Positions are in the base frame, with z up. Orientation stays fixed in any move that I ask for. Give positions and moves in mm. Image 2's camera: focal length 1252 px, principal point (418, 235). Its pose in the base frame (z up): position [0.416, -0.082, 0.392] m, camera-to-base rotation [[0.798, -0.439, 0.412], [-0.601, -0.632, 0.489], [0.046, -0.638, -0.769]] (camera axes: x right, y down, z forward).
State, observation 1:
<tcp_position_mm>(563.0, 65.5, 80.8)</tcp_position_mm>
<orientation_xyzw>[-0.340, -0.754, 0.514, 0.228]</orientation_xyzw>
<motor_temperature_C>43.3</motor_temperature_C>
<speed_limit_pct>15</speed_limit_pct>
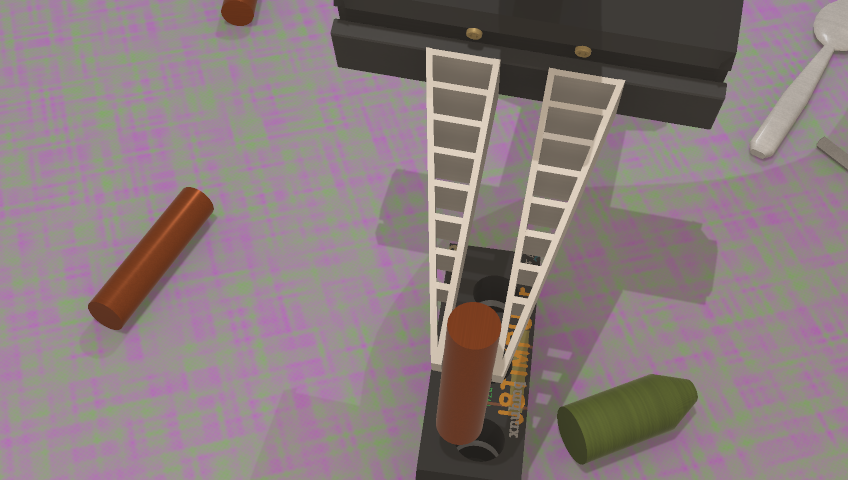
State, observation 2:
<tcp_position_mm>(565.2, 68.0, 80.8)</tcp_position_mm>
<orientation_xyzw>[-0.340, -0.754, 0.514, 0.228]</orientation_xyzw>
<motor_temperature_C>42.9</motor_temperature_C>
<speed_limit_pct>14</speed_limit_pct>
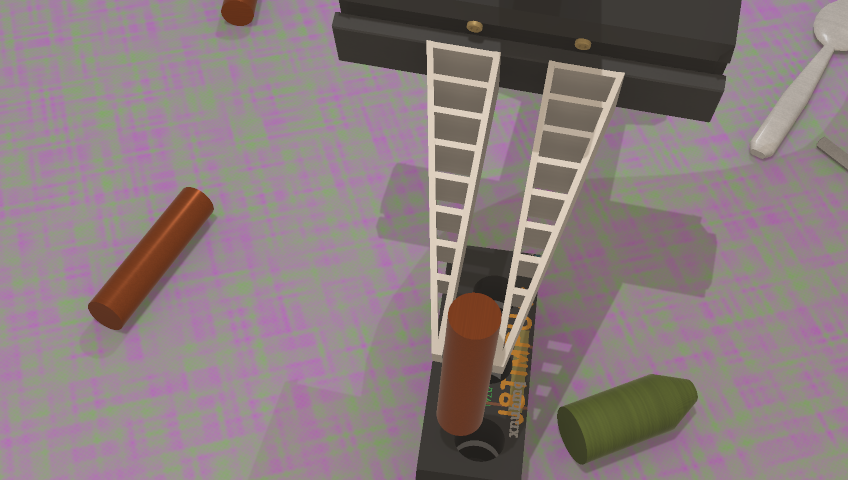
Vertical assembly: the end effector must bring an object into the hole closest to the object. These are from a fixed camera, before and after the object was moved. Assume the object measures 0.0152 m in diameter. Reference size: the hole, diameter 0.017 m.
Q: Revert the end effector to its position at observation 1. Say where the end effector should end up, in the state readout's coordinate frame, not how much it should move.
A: (563.0, 65.5, 80.8)
